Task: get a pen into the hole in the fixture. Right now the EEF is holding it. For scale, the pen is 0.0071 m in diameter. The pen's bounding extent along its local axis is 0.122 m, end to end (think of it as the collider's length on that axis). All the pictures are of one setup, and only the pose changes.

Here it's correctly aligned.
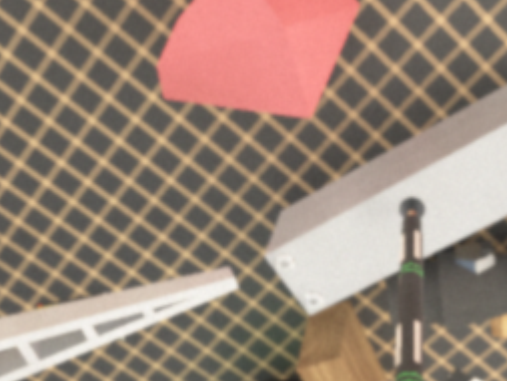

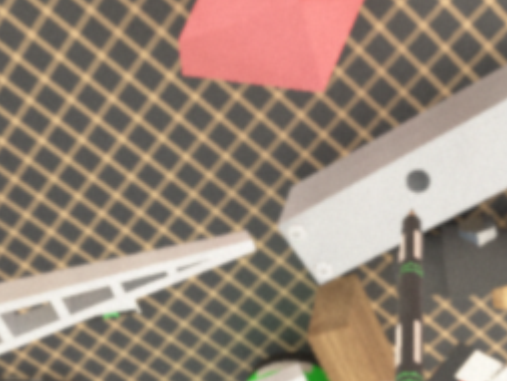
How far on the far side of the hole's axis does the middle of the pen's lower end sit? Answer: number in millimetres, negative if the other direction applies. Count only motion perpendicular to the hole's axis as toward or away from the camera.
3.2

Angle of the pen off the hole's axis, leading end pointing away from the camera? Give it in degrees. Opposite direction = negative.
0

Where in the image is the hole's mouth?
(418, 181)

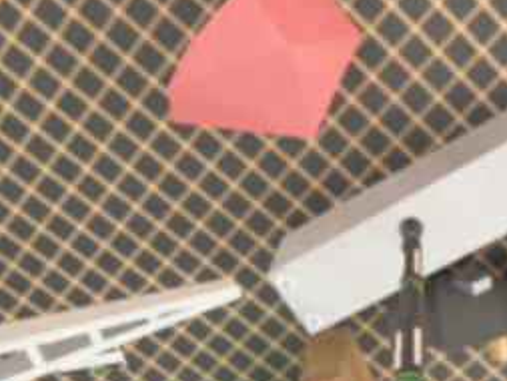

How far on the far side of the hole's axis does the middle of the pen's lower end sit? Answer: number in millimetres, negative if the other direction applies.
-0.3

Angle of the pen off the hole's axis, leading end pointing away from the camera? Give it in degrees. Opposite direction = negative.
0

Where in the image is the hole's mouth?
(410, 229)
